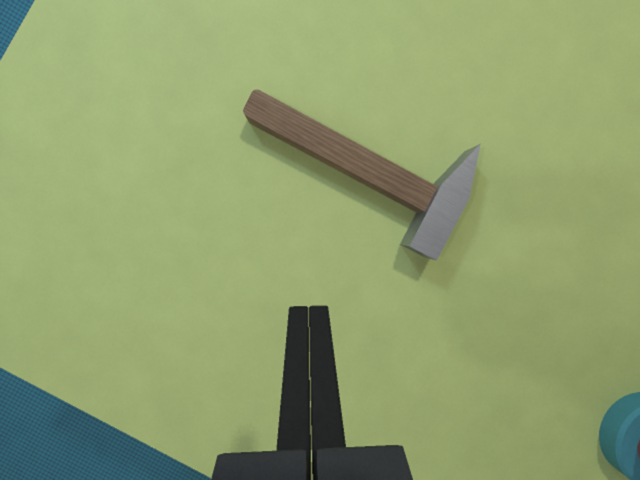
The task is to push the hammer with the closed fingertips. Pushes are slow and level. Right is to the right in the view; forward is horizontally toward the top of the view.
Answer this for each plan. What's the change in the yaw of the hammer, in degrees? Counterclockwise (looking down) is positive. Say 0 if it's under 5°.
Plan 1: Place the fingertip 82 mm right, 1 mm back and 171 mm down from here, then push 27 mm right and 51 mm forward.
0
